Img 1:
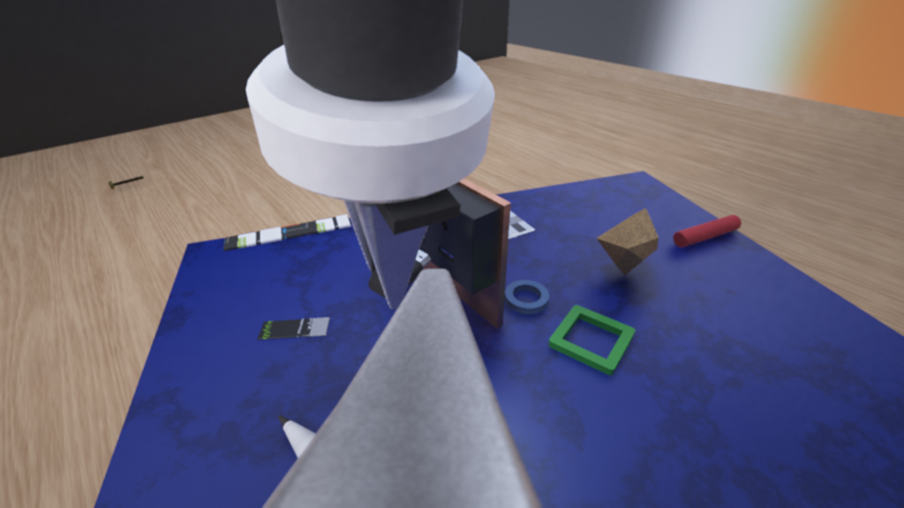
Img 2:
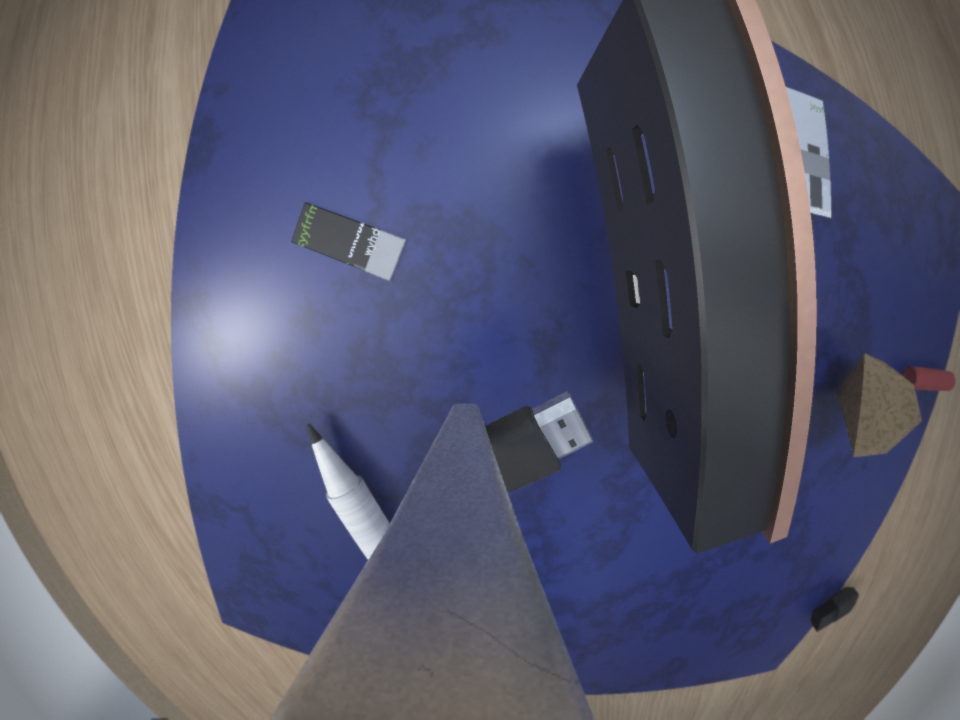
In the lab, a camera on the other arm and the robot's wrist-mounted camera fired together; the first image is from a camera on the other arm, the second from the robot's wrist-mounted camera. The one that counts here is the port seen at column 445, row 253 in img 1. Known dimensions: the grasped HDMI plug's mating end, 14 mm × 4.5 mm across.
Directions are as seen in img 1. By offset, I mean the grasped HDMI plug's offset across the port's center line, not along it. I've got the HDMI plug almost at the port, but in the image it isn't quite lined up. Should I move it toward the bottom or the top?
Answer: bottom

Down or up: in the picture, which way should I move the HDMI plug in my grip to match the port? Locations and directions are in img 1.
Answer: down
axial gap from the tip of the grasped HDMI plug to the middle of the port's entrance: 16.8 mm

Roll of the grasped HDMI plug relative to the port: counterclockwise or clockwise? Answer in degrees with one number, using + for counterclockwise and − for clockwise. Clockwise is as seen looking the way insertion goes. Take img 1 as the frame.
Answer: -11.0

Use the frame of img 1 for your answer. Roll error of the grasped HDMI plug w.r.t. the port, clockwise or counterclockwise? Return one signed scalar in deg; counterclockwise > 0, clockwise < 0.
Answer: -11.0

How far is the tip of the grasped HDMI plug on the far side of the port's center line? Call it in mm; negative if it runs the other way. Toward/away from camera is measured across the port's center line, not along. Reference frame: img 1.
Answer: -5.0

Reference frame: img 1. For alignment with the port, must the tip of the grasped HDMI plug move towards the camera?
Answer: no

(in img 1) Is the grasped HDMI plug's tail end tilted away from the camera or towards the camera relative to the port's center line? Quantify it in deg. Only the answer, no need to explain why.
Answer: towards, 13.7 deg

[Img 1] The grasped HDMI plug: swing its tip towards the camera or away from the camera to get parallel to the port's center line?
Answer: towards
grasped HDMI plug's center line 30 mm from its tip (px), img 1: [383, 284]
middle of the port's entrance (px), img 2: [642, 393]
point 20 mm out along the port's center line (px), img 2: [562, 408]
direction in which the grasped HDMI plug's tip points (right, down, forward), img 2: [0.87, -0.46, -0.17]
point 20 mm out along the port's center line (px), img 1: [416, 267]
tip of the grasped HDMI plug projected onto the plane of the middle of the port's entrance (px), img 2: [653, 405]

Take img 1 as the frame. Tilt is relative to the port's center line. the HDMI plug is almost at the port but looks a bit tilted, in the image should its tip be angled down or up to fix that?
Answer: its tip should be angled down.

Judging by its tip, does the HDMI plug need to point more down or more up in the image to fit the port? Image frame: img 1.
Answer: down
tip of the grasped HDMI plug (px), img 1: [420, 253]
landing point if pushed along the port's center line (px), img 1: [445, 242]
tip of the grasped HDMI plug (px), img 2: [582, 419]
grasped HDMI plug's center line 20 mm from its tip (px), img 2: [502, 458]
